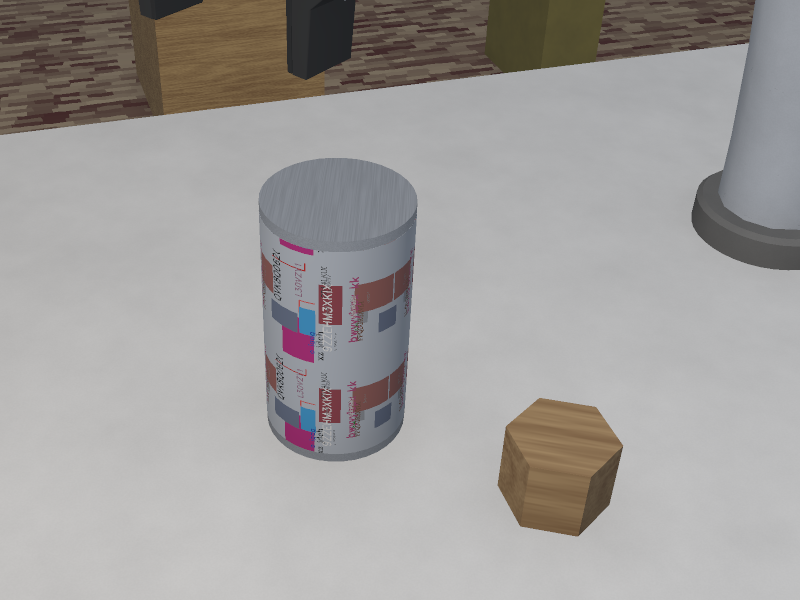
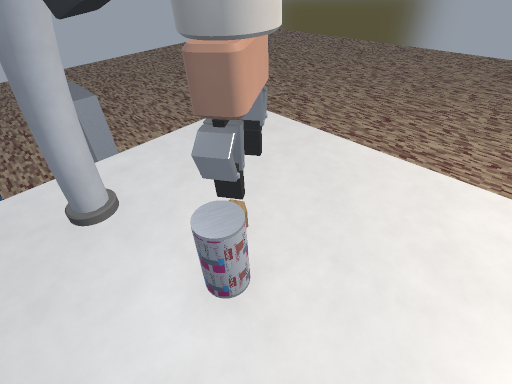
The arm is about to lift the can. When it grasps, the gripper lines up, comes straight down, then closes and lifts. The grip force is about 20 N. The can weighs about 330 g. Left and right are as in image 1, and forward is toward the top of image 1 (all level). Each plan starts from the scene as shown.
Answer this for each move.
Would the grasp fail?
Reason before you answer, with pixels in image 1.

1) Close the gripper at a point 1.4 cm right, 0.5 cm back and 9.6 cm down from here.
Open fingertips: (230, 238) and (347, 297)
Their height above the table: 10.6 cm
Way in: clear.
The fingers overlap it by 1.6 cm from their tips.
They only catch its edge, so the first finger pushes it aside.
Answer: Yes

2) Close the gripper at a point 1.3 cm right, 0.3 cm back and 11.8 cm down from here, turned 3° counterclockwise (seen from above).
Open fingertips: (227, 280) and (345, 336)
Their height above the table: 8.4 cm
Way in: clear.
The fingers overlap it by 3.8 cm from their tips.
They meet a corner or a slope.
That's too steep for friction to hold.
Answer: Yes
